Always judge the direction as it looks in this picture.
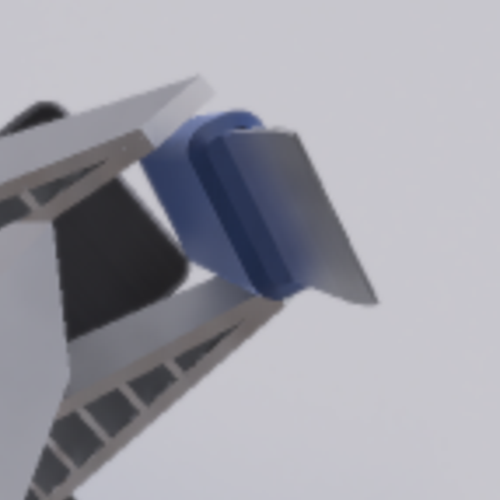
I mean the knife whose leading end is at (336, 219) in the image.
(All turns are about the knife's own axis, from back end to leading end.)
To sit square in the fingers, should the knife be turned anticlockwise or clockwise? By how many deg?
13° anticlockwise
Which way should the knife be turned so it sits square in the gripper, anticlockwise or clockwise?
anticlockwise
